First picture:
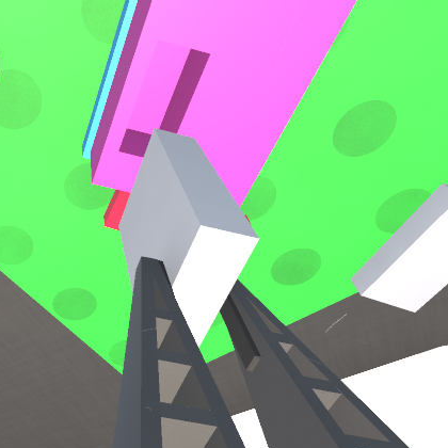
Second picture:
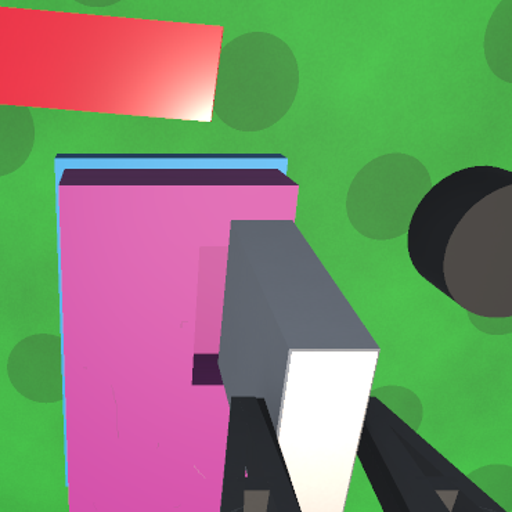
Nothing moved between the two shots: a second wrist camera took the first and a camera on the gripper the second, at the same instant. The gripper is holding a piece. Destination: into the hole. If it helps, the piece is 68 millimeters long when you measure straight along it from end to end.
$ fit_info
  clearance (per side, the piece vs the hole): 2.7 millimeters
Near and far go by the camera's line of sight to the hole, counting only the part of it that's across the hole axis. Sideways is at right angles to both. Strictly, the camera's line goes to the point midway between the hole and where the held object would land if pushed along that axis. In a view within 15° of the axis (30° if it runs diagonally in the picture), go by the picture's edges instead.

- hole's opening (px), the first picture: (161, 105)
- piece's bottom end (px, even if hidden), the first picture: (154, 184)
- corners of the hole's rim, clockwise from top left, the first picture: (157, 39), (210, 53), (164, 162), (118, 151)
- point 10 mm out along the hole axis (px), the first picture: (165, 116)
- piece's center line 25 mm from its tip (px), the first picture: (166, 216)
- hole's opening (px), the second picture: (228, 319)
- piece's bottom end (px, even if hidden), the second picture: (252, 294)
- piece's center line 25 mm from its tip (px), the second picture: (270, 338)
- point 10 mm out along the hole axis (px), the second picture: (233, 330)
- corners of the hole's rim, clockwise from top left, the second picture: (199, 246), (269, 246), (255, 385), (191, 385)
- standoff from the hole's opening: 0.0306 m
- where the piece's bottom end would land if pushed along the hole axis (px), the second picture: (234, 262)
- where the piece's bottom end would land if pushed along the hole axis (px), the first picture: (144, 146)
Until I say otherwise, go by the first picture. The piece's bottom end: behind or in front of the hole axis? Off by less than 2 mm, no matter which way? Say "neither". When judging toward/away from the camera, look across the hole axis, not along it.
behind
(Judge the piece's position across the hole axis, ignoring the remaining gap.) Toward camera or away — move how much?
13.7 mm toward the camera.
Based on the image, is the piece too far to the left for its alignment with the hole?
Yes
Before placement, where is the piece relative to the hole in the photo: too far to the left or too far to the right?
It's too far to the left.
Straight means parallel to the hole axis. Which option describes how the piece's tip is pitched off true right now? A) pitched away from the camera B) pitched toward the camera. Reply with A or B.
A
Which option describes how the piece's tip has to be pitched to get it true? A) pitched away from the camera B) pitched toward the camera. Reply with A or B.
B
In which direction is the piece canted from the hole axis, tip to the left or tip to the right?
left
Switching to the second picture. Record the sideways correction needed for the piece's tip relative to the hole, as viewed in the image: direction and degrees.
Left, 2°
